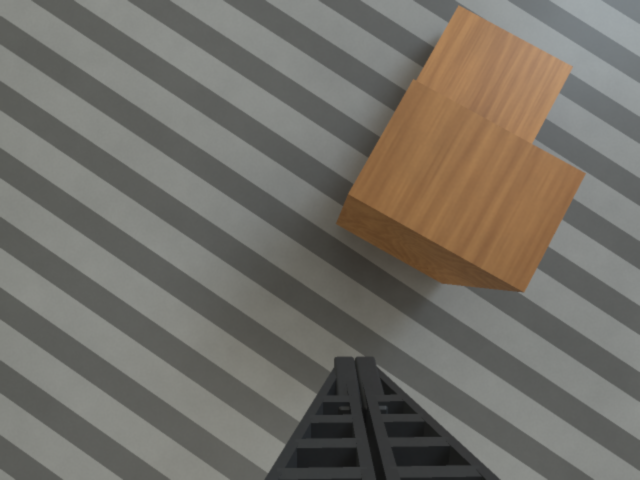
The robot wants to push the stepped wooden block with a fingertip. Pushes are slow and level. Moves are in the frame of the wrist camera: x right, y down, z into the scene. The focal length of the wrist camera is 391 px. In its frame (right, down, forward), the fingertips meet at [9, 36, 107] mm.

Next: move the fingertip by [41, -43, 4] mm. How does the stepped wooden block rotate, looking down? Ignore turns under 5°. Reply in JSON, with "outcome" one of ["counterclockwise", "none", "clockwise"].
{"outcome": "counterclockwise"}
